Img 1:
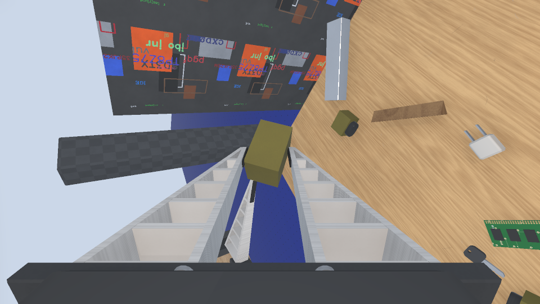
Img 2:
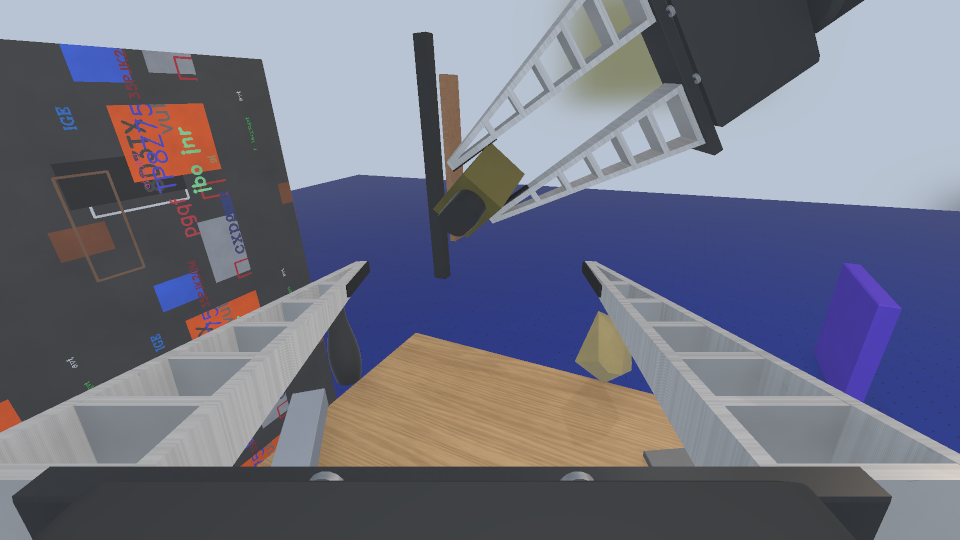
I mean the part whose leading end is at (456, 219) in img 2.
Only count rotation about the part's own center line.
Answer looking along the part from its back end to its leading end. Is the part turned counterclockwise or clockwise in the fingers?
clockwise
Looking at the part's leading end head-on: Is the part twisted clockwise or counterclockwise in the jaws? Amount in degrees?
16.9° counterclockwise
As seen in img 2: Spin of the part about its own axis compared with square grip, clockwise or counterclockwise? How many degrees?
16.9° counterclockwise
